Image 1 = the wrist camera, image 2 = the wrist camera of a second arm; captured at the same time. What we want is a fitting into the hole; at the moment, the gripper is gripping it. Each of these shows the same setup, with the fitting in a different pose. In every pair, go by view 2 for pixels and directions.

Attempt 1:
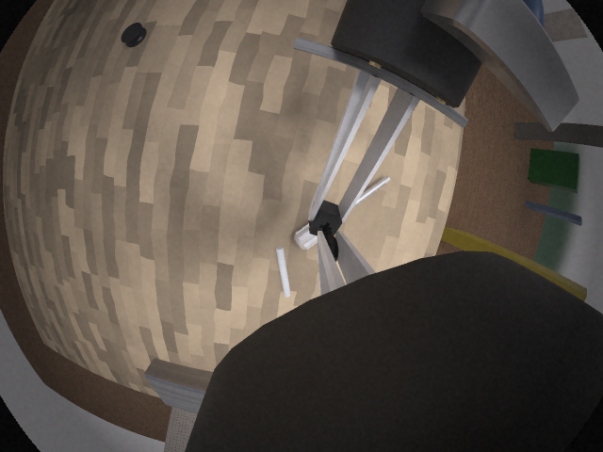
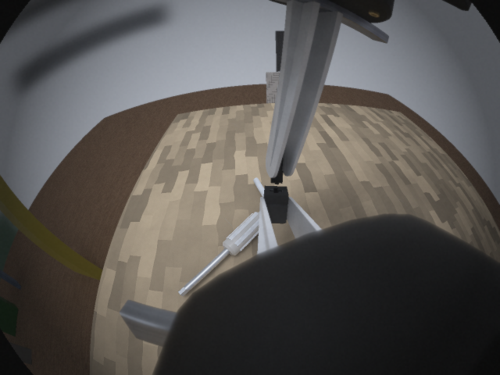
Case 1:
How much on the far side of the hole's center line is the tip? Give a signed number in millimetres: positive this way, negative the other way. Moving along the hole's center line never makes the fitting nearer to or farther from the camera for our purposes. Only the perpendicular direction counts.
0

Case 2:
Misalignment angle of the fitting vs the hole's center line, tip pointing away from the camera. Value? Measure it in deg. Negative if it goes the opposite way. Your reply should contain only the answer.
0

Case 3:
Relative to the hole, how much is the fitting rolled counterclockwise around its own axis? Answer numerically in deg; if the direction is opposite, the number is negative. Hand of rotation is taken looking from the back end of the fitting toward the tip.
0

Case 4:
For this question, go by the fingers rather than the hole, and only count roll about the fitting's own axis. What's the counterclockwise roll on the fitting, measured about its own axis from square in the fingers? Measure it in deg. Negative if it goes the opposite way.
-22

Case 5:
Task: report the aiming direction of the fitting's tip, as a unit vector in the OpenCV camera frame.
[0.00, 0.93, 0.36]

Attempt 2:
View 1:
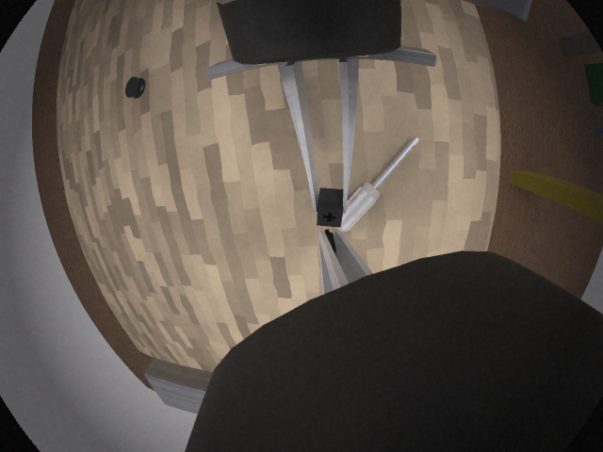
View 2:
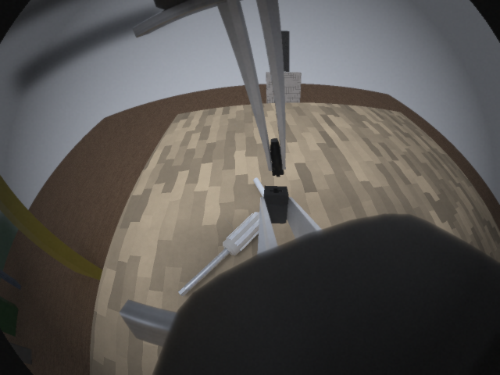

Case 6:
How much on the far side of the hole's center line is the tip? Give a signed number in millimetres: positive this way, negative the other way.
5

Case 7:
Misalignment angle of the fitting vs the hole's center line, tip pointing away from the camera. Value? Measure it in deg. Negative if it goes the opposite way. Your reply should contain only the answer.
8

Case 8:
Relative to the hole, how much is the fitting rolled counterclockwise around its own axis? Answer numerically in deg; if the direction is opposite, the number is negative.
-1

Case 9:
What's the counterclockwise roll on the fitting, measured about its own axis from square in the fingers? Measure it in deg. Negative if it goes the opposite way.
0

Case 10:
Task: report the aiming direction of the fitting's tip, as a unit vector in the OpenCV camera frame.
[0.16, 0.87, 0.47]

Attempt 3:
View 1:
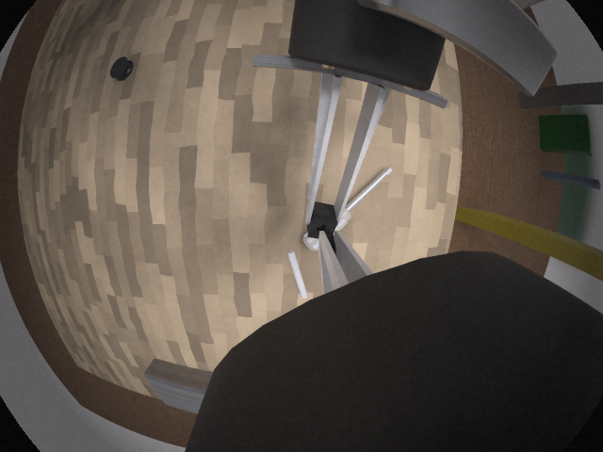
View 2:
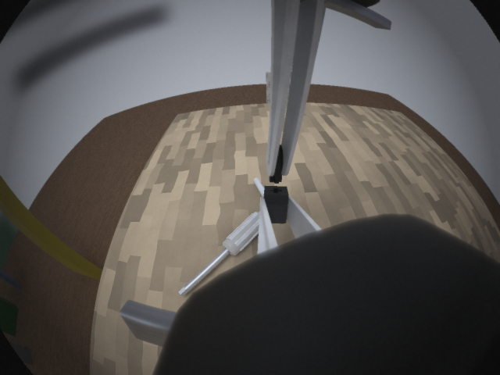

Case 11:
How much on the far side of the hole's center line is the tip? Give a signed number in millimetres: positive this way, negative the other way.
-4

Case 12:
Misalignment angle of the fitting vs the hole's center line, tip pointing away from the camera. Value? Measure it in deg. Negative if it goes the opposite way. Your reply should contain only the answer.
0

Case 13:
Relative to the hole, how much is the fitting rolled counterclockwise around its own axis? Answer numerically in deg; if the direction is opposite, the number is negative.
13

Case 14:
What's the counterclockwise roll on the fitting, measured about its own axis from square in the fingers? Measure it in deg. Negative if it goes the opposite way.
0

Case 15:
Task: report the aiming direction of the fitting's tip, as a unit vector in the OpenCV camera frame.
[0.01, 0.93, 0.36]

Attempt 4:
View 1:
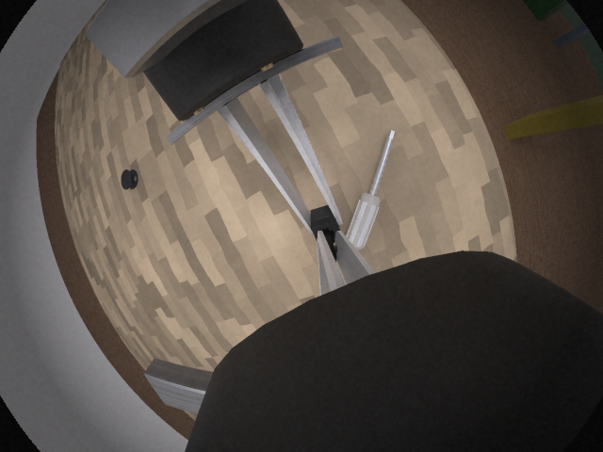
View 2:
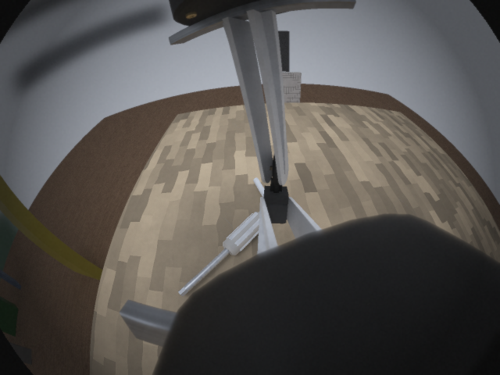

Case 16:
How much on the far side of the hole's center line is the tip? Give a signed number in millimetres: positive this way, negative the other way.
0

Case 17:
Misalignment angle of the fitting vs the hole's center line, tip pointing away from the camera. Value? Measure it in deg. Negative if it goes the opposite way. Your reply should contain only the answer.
0

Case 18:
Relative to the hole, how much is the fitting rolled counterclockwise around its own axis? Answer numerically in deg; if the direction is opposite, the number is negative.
0

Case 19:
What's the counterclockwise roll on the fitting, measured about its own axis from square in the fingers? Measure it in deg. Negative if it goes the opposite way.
21

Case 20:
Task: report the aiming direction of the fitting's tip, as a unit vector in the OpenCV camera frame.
[0.00, 0.93, 0.36]

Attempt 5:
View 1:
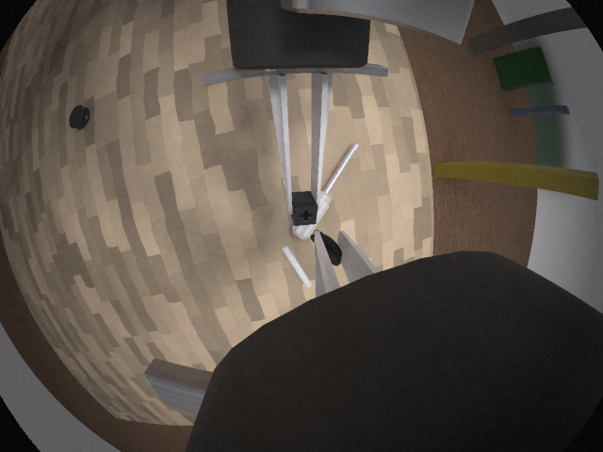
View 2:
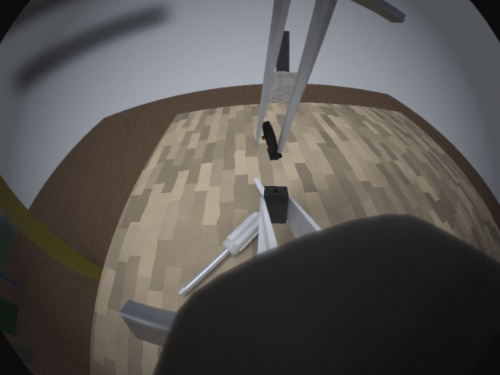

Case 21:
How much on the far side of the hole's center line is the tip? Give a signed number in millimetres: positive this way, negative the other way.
-2

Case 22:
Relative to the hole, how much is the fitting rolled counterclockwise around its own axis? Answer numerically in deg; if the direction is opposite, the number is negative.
3

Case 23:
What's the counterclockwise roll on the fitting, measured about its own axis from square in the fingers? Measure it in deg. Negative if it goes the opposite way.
0

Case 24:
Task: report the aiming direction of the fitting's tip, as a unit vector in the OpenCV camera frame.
[0.31, 0.90, 0.32]
